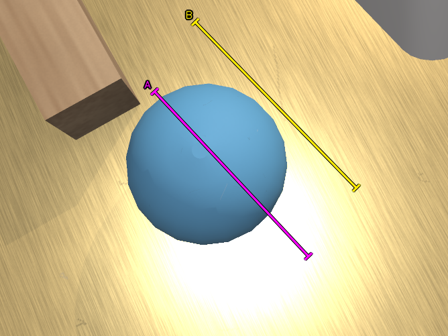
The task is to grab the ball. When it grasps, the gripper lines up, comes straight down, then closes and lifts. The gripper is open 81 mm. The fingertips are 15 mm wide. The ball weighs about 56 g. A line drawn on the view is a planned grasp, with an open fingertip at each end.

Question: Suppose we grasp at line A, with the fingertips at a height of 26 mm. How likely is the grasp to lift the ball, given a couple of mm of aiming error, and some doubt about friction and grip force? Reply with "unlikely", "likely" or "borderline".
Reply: likely
